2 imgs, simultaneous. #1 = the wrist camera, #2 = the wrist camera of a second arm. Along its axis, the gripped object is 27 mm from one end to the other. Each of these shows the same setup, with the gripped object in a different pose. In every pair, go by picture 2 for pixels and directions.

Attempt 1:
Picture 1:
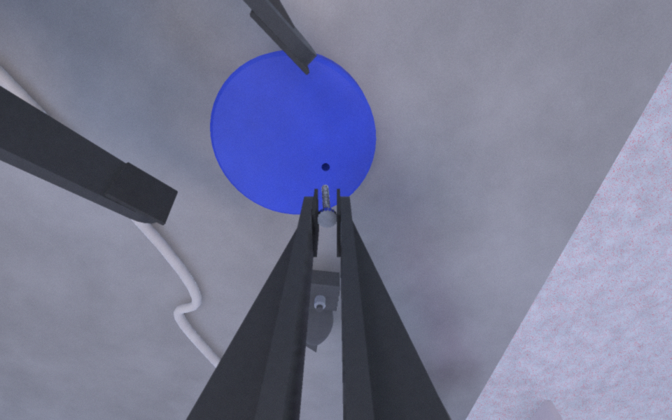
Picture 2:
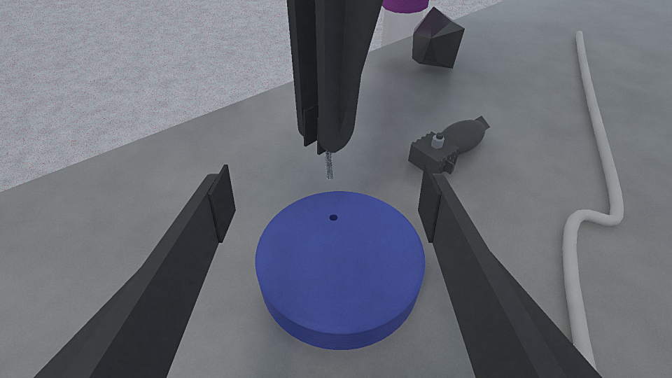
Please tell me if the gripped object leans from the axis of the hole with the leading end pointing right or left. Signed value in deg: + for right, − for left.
3

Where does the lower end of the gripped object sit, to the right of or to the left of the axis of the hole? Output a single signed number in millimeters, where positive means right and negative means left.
-2

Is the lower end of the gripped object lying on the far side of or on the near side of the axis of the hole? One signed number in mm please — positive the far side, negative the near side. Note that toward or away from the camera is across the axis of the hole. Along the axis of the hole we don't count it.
-1

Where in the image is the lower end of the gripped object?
[329, 178]

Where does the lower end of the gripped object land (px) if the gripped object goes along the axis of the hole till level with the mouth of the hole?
[330, 218]

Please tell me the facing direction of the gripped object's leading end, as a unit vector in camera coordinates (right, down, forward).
[0.04, 0.73, 0.68]

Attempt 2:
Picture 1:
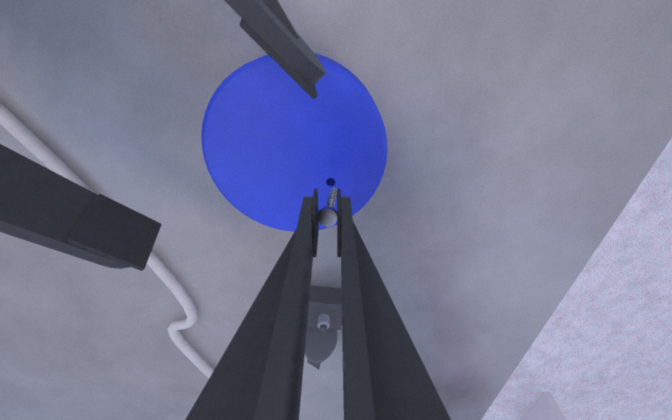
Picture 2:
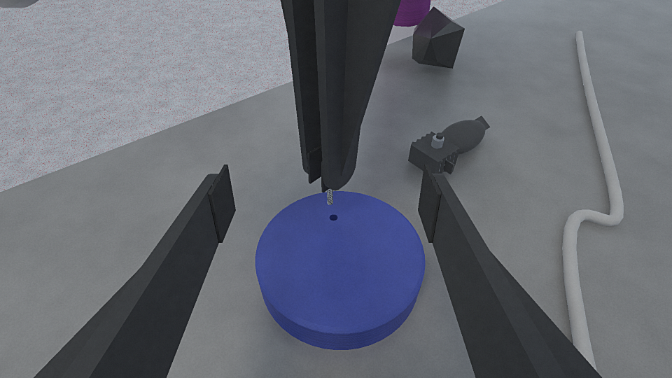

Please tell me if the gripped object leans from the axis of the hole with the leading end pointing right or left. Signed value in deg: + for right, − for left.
1

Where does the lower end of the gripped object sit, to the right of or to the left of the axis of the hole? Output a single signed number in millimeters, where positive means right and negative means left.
-2

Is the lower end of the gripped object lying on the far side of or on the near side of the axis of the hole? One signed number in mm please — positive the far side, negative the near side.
1

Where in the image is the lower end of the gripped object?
[330, 202]

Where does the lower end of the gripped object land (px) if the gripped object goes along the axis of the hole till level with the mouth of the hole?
[330, 216]

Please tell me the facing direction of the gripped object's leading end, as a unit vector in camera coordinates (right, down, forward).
[0.01, 0.60, 0.80]

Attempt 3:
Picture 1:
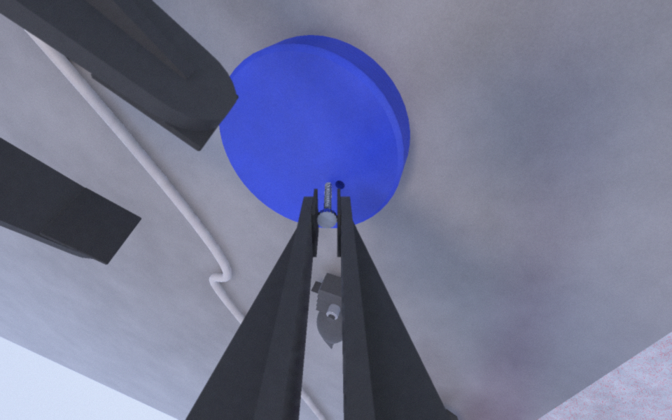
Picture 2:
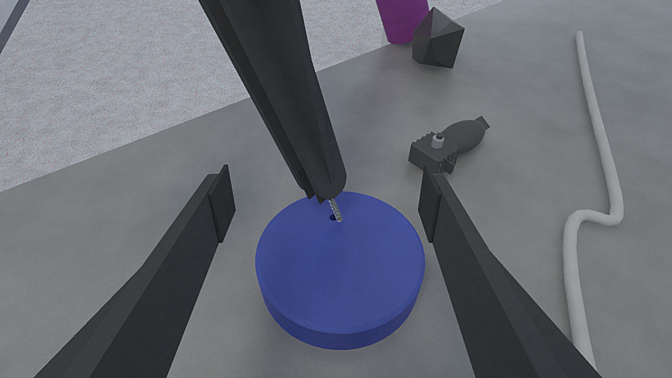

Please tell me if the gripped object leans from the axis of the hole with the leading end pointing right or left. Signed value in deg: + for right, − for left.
18

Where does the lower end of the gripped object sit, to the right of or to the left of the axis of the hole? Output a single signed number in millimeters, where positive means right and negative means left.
3

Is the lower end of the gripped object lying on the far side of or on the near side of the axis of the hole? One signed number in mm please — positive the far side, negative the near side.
-3

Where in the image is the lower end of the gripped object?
[340, 220]

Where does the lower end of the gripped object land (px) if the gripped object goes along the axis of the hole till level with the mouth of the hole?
[340, 222]

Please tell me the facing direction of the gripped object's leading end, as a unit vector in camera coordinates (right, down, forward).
[0.30, 0.76, 0.57]

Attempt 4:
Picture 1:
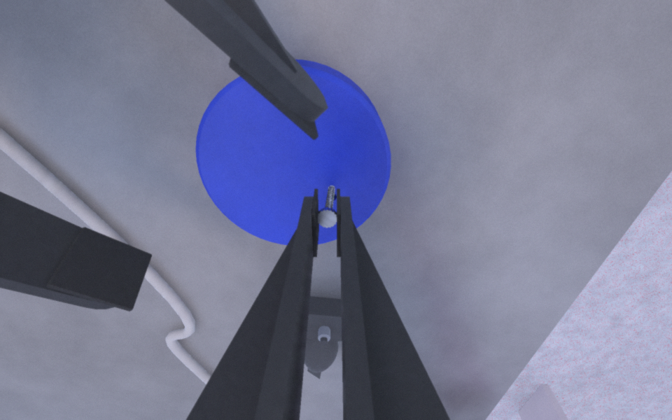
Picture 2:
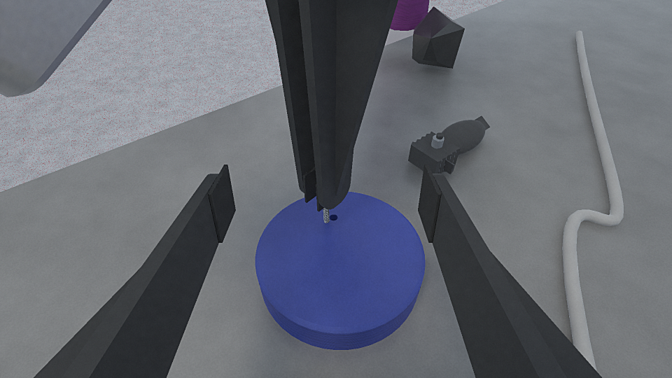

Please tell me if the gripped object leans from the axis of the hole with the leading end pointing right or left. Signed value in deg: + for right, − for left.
1

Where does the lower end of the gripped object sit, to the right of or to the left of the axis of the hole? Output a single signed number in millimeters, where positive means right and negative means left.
-4

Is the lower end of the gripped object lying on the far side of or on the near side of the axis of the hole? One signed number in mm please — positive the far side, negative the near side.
-4

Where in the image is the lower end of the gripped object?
[326, 221]

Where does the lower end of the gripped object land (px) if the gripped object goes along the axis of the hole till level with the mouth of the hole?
[326, 222]

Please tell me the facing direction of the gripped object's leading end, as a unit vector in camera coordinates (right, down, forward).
[0.01, 0.64, 0.77]

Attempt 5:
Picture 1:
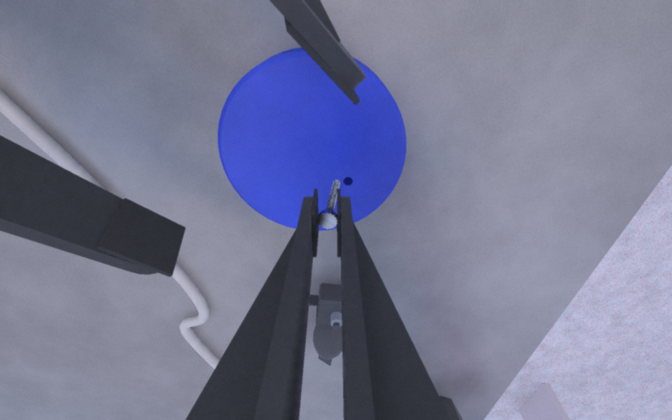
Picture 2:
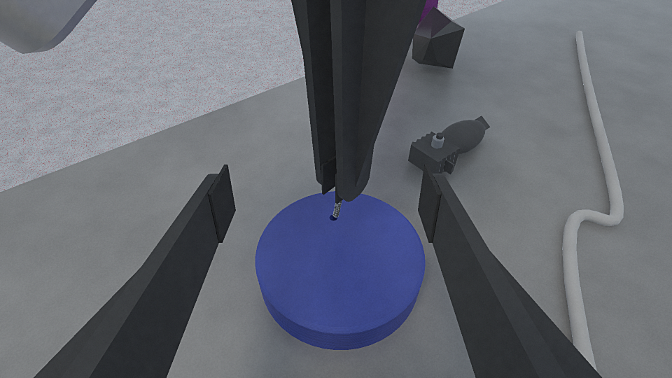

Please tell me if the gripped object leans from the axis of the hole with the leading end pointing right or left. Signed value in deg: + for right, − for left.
-8

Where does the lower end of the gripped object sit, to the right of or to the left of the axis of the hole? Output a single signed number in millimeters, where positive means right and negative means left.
1

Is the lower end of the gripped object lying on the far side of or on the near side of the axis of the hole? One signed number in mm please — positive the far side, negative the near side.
-6

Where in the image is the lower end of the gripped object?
[335, 215]

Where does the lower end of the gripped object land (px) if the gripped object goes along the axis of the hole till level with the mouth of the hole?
[335, 227]

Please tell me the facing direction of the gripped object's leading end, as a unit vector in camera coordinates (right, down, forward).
[-0.14, 0.67, 0.73]

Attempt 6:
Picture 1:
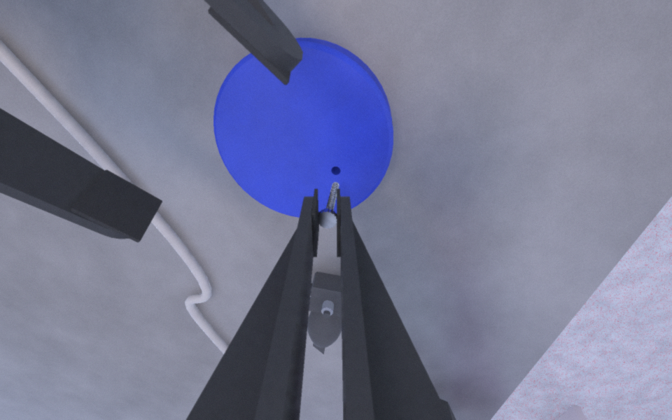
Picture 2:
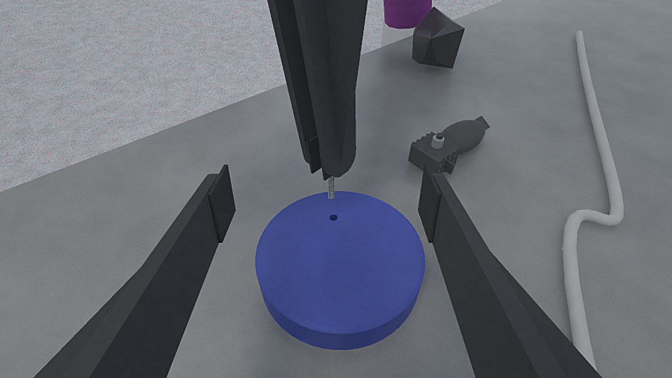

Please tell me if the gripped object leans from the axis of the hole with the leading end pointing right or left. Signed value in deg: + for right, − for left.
0

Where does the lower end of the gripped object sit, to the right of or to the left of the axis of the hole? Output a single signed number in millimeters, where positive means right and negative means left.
-1

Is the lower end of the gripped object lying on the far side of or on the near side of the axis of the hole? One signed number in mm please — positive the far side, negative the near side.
1

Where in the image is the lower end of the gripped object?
[331, 197]

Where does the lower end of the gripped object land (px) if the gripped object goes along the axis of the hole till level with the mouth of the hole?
[331, 215]

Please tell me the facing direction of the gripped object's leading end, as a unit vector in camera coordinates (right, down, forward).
[0.00, 0.71, 0.71]
